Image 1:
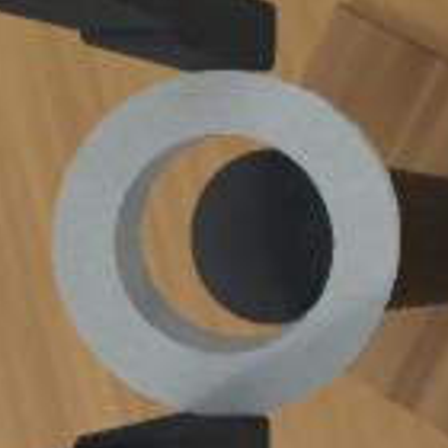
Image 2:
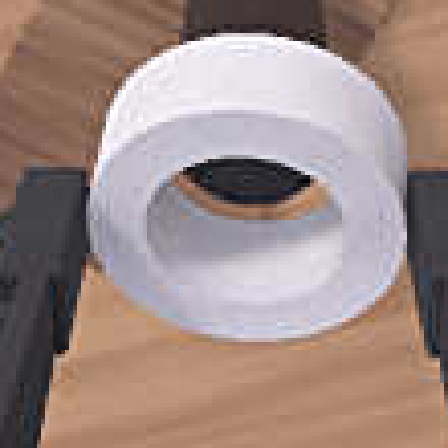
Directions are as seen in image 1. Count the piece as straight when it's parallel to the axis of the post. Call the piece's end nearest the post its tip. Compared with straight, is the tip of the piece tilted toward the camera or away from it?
The tip is tilted 16° away from the camera.

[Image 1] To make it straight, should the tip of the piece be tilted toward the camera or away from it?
The tip should be tilted 16° toward the camera.

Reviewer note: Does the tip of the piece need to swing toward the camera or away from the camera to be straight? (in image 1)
The tip needs to swing 16° toward the camera.

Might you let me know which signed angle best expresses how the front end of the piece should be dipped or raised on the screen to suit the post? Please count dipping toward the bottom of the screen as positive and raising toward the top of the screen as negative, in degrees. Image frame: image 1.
+4°
